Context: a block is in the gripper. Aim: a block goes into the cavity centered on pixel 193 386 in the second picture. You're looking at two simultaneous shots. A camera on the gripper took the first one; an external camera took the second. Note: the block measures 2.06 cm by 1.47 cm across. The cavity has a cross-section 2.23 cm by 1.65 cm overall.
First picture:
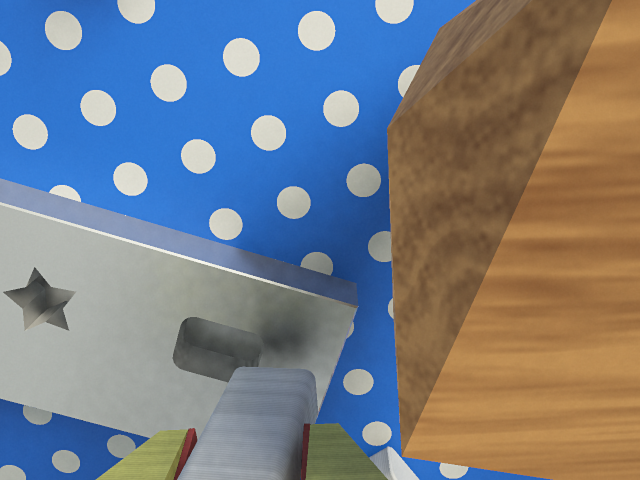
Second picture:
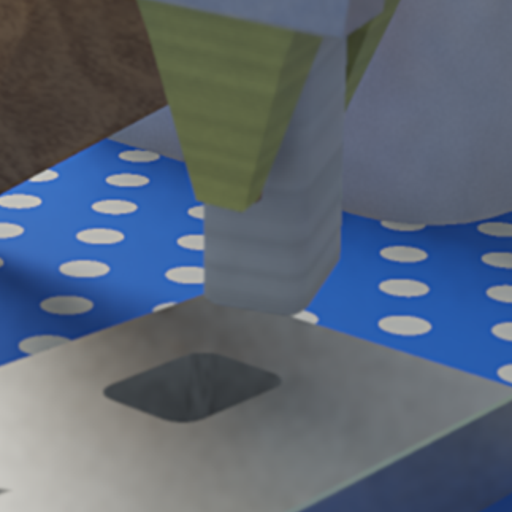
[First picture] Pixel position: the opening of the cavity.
(218, 351)
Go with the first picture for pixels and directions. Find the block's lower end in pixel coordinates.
(276, 391)
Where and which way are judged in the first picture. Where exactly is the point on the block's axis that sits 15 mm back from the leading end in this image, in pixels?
(260, 431)
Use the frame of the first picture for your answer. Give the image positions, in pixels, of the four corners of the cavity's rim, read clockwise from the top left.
(183, 313), (267, 337), (251, 388), (169, 366)
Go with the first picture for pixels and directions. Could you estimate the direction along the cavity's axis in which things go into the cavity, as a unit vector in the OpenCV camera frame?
[0.02, -0.34, 0.94]
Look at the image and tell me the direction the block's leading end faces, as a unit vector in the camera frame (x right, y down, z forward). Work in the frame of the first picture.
[0.16, -0.36, 0.92]
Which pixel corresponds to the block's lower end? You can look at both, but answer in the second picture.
(273, 279)
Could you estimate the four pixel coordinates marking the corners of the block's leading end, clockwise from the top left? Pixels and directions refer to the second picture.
(250, 243), (338, 257), (297, 318), (204, 302)
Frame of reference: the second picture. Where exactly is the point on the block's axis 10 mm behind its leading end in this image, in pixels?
(274, 214)
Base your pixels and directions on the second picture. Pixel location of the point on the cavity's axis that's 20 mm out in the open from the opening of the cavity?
(197, 243)
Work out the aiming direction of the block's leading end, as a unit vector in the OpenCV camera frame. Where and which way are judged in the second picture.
[-0.02, 0.89, 0.45]
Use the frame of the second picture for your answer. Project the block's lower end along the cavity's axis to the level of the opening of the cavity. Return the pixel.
(270, 352)
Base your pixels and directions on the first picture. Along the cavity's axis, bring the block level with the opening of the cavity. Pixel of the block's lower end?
(280, 367)
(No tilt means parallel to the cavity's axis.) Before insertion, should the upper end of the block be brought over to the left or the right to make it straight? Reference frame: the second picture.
right
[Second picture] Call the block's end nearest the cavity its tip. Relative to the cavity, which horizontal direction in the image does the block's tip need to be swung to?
Left
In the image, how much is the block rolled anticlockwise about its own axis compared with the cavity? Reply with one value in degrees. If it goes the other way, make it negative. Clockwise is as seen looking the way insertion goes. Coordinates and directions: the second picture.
+21
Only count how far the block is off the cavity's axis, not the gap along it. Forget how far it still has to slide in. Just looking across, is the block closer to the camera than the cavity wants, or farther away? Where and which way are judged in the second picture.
farther away
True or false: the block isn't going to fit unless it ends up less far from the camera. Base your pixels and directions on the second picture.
True
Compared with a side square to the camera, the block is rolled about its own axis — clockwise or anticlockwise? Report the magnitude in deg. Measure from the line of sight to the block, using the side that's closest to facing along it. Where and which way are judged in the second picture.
18° clockwise
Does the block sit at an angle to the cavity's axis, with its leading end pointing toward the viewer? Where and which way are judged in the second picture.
No
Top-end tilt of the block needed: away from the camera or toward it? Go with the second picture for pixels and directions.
The top end needs tilting 8° away from the camera.
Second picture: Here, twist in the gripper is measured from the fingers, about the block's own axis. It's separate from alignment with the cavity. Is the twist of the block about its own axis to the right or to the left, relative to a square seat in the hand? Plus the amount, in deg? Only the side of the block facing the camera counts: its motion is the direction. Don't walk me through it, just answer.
0°
